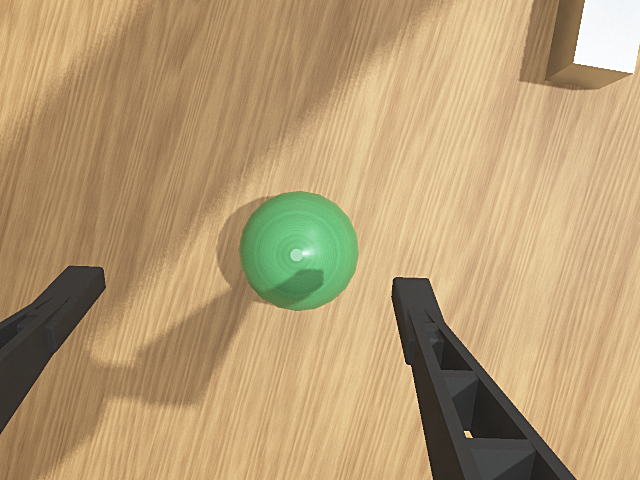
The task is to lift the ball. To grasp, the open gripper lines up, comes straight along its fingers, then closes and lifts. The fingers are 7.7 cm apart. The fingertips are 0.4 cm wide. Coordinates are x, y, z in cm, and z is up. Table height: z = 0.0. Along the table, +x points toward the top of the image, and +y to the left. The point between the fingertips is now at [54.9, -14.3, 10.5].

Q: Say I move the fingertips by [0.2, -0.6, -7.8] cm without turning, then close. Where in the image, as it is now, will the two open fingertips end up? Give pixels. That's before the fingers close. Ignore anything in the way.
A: [193, 251] and [383, 258]

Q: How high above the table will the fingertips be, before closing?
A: 2.7 cm

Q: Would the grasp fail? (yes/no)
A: no

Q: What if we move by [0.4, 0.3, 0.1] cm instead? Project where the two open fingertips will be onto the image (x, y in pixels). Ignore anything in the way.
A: [92, 261] and [381, 272]

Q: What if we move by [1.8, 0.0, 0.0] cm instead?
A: [104, 212] and [392, 222]

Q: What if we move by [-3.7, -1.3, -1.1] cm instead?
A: [166, 401] and [430, 410]

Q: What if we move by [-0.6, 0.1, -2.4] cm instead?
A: [131, 289] and [378, 298]

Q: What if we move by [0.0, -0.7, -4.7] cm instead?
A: [174, 263] and [394, 271]
